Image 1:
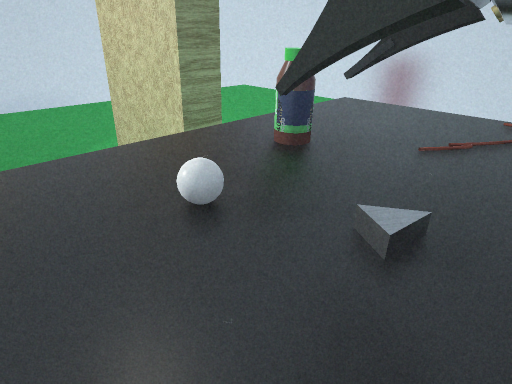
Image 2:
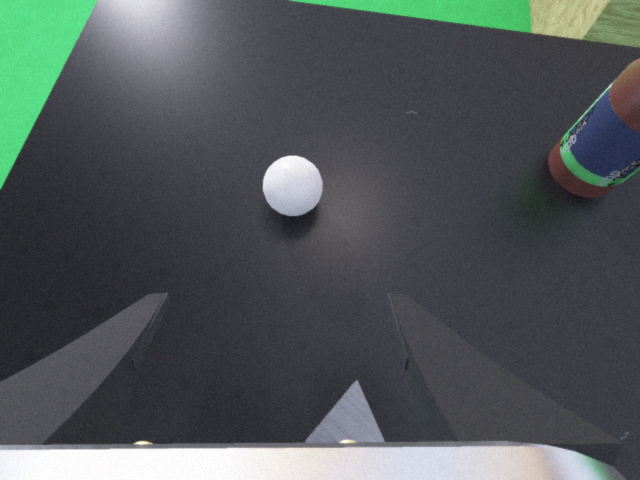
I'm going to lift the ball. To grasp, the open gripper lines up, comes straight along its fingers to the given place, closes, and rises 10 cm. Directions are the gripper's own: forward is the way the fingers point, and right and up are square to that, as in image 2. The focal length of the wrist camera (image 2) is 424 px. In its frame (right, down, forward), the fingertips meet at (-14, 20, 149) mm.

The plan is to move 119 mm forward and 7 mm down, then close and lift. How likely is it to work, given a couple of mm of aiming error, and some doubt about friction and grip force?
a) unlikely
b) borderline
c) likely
c

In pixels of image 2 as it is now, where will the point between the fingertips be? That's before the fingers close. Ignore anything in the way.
(292, 194)

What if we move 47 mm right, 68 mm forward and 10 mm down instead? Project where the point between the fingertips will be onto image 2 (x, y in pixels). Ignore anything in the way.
(381, 237)

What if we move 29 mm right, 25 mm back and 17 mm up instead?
(374, 300)

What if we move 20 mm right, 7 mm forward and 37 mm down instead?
(331, 362)
